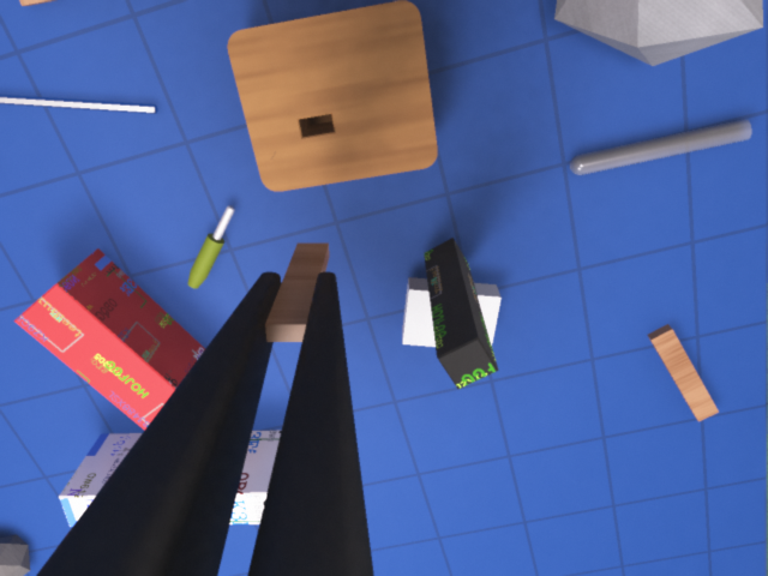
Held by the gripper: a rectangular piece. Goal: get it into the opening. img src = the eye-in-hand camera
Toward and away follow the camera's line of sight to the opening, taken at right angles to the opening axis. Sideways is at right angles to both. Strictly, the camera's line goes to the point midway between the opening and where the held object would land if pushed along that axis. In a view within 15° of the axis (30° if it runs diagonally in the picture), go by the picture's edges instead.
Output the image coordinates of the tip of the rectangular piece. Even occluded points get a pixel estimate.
[313, 249]
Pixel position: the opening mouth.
[316, 125]
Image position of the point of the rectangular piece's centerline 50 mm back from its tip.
[293, 313]
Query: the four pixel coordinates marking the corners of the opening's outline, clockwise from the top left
[298, 119], [331, 114], [334, 132], [302, 137]
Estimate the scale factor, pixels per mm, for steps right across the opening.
2.6
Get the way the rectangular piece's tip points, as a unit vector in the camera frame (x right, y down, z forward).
[0.01, -0.42, 0.91]
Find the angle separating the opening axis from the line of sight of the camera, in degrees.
13 degrees
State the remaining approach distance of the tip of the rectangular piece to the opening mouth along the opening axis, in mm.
Can't tell exactly from nearly end-on: about 29 to 54 mm. A side view would settle it.
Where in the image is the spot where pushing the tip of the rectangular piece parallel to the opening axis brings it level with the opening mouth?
[323, 218]
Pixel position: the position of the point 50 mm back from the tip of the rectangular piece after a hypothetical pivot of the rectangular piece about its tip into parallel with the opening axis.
[292, 315]
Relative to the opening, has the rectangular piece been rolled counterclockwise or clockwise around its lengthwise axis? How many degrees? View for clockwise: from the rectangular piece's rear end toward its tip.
Clockwise, 9 degrees
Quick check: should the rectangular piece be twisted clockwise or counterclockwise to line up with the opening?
counterclockwise
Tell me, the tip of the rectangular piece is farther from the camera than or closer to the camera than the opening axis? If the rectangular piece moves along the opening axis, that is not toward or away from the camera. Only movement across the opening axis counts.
Farther
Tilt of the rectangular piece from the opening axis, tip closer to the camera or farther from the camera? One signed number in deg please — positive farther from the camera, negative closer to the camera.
1
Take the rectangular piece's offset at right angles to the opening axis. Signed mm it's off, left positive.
-16.7 mm
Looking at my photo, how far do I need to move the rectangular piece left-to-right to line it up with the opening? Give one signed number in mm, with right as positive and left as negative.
-16.7 mm
